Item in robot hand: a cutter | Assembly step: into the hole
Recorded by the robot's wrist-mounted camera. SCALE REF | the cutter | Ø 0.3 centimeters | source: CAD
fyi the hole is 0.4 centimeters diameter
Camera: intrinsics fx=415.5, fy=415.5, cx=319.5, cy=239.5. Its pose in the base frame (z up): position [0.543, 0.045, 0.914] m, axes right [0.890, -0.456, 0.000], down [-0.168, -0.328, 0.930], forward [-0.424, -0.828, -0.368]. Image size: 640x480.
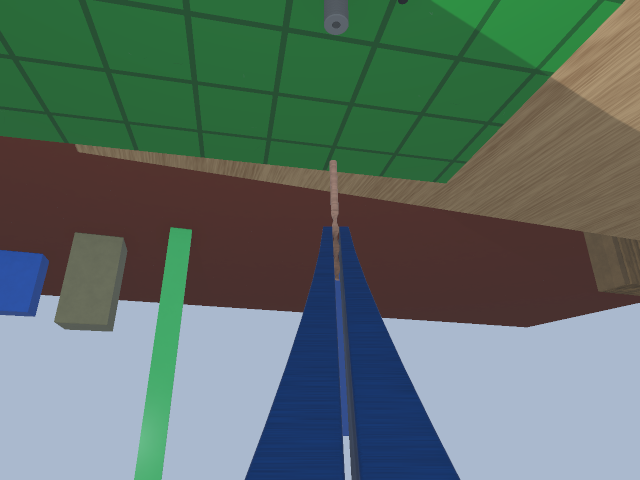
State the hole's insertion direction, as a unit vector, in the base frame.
[0.00, 0.00, -1.00]

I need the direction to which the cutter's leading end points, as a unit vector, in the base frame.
[-0.01, 0.01, -1.00]

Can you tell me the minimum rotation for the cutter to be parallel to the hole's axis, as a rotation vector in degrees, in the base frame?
[-1, -1, 0]

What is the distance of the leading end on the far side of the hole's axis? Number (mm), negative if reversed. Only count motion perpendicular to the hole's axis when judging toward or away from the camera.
0

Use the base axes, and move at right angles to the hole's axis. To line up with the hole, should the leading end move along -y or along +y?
-y

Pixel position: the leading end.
[333, 161]

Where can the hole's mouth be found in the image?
[336, 25]

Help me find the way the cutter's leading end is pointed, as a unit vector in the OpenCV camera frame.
[-0.02, -0.93, 0.37]

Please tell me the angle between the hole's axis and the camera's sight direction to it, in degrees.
41

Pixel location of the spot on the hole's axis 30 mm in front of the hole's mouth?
[337, 73]

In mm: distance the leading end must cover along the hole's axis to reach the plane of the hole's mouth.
76 mm

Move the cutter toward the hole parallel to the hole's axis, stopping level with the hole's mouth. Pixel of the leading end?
[331, 25]

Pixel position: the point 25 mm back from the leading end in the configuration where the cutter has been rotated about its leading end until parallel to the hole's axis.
[333, 216]

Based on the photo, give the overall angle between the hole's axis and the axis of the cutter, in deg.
1
